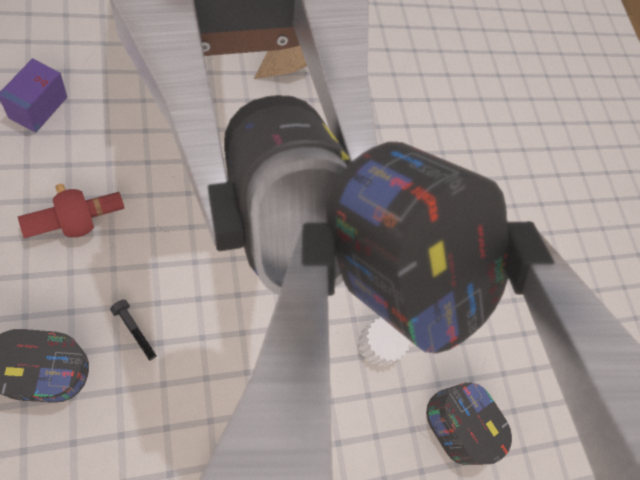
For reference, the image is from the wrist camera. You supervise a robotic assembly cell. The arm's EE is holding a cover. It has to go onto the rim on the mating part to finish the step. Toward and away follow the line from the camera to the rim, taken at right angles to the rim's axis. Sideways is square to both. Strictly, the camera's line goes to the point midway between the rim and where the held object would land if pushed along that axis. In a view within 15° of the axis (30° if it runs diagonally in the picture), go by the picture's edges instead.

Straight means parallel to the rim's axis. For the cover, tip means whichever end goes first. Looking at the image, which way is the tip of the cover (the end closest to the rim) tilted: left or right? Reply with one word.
left
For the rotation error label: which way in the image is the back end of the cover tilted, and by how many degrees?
Right, 18°
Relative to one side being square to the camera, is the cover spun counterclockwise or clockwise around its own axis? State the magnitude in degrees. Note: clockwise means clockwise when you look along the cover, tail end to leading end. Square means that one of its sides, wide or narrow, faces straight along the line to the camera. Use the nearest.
Clockwise, 36°
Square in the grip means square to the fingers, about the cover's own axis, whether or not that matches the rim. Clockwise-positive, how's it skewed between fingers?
-16°
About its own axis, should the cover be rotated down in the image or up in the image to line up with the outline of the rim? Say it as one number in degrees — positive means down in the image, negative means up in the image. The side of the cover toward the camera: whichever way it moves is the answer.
-14
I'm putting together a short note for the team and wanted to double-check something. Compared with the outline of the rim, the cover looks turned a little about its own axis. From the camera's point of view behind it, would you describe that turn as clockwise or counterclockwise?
Counterclockwise
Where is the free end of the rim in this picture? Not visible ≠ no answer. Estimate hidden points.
[307, 233]
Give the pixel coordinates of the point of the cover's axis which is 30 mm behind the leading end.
[457, 270]
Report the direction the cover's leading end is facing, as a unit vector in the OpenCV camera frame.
[-0.54, -0.39, 0.75]
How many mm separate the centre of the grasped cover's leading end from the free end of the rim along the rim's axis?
5.6 mm
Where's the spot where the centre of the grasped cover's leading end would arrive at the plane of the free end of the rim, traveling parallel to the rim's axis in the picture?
[377, 215]
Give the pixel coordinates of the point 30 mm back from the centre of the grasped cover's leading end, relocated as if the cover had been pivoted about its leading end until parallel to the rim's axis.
[425, 286]
